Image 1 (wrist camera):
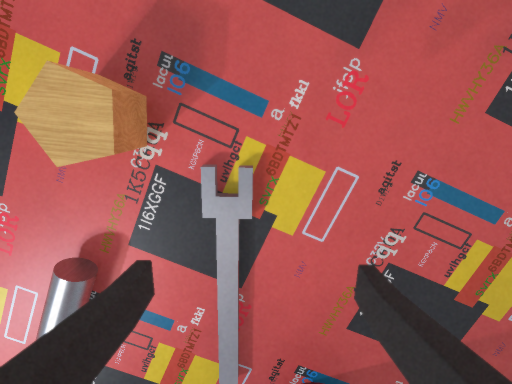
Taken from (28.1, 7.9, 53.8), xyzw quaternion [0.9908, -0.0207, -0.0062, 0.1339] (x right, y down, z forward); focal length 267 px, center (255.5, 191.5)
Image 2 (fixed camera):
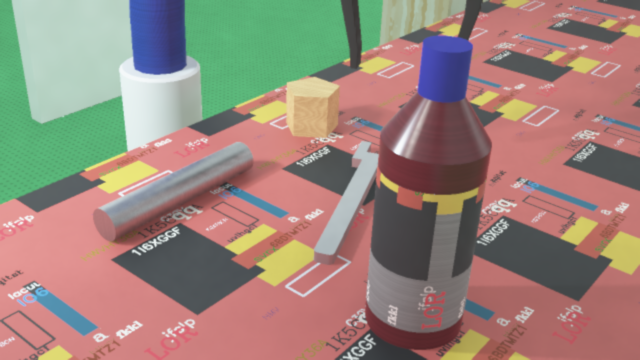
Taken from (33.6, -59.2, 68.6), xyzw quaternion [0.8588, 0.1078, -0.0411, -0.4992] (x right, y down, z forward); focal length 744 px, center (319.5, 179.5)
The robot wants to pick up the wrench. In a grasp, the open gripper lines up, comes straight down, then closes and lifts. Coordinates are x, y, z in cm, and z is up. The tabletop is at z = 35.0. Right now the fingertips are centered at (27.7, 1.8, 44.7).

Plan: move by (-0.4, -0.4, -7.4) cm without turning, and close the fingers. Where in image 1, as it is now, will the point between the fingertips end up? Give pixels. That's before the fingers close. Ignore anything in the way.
(250, 220)

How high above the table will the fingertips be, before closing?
2.3 cm

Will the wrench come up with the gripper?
No
